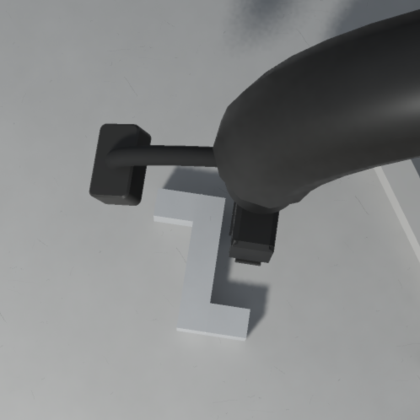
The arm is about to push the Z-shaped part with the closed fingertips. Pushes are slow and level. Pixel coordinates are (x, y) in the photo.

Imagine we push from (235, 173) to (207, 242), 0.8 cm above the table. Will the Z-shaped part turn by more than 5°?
No
